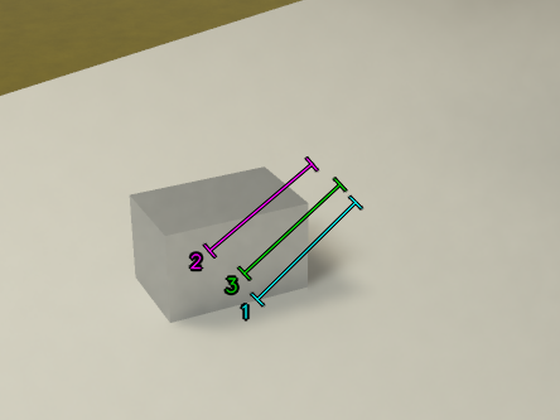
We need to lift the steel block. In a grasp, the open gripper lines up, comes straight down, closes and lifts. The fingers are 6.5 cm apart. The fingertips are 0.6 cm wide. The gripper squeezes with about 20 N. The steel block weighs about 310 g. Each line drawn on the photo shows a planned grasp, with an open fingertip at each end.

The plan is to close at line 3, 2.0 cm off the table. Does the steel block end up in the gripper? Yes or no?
No
